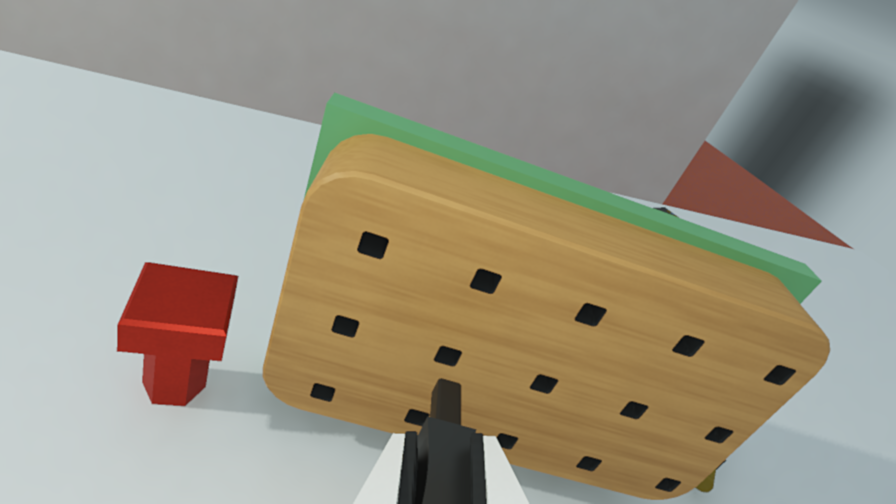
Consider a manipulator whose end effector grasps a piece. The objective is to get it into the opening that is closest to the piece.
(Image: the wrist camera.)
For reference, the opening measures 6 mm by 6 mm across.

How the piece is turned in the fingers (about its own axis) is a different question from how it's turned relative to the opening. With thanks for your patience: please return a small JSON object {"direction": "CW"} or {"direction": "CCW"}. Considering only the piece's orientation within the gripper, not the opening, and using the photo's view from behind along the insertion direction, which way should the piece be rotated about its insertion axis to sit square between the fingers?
{"direction": "CCW"}
